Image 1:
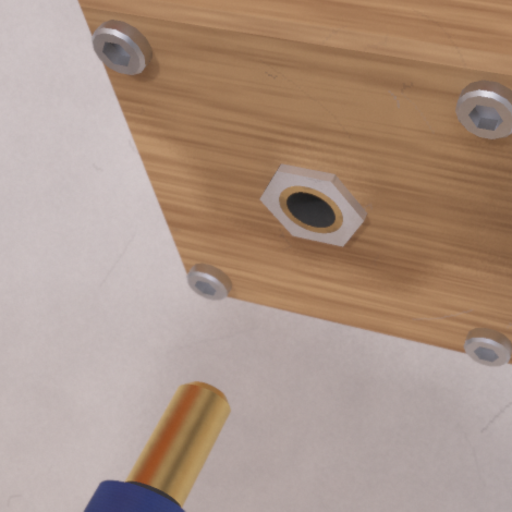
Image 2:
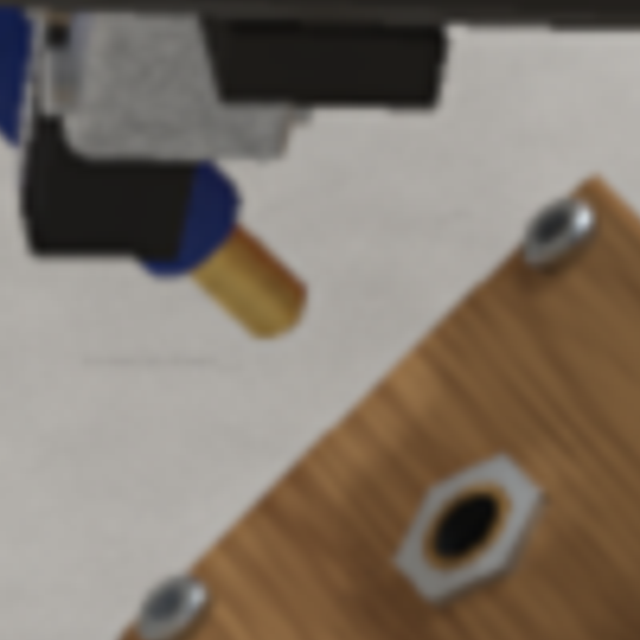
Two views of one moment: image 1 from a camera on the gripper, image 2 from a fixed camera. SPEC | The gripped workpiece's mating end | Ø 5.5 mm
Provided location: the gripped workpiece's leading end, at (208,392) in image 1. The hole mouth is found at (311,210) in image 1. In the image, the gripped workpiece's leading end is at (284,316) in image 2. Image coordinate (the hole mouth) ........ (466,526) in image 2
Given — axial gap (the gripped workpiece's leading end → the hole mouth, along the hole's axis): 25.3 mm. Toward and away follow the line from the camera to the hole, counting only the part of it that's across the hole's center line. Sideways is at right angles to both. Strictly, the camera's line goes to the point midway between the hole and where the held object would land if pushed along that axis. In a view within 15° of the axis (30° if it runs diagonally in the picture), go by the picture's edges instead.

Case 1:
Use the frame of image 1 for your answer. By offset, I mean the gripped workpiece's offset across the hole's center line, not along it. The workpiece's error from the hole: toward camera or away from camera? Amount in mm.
Toward camera, 1.8 mm.
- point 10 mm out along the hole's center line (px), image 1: (274,276)
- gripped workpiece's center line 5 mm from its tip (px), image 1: (182,441)
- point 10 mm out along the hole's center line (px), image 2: (388,450)
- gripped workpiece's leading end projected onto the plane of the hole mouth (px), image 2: (486,512)
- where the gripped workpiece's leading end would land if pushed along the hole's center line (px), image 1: (312,200)

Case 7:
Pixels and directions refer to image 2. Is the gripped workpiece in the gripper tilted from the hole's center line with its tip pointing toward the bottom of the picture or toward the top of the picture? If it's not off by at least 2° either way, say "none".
none

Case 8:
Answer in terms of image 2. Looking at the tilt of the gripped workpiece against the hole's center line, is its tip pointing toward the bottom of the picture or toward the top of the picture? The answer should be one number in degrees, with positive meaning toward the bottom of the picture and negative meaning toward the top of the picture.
-1
